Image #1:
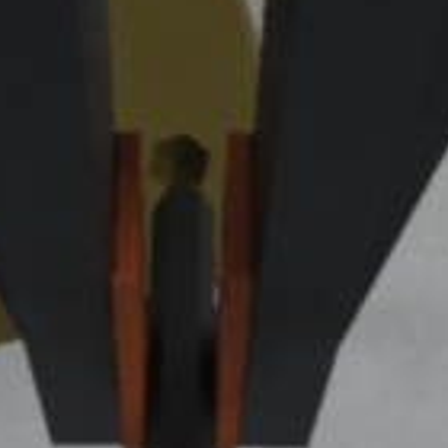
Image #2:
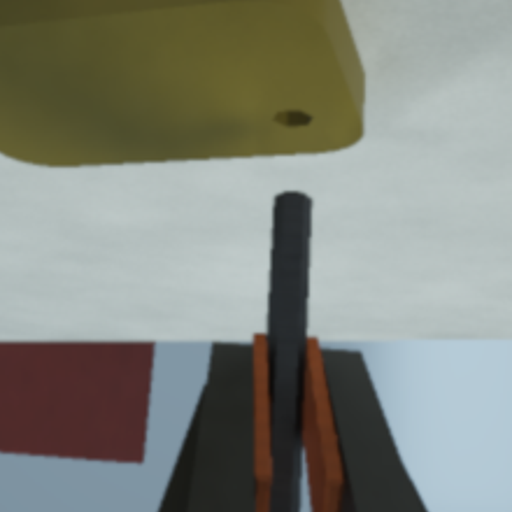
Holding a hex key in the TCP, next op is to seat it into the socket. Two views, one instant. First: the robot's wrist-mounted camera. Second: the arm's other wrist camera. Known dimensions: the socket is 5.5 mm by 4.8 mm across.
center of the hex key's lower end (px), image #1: (183, 209)
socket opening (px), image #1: (179, 163)
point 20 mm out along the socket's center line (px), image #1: (176, 287)
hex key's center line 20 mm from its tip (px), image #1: (181, 349)
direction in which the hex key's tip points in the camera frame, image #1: [0.02, -0.62, 0.79]
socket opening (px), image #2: (292, 118)
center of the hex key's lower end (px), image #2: (293, 195)
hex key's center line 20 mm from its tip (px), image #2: (285, 361)
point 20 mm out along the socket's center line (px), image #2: (285, 271)
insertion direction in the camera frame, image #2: [0.06, -0.95, 0.30]
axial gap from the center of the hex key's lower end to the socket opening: 11.0 mm
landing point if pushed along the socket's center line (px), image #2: (296, 113)
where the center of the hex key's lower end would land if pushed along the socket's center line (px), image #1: (184, 145)

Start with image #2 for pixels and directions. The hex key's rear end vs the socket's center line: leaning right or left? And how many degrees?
0 degrees

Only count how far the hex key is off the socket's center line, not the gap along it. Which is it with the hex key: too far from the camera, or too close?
Too close to the camera, 1.6 mm.

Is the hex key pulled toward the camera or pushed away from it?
pulled

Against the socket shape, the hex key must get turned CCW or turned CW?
CCW
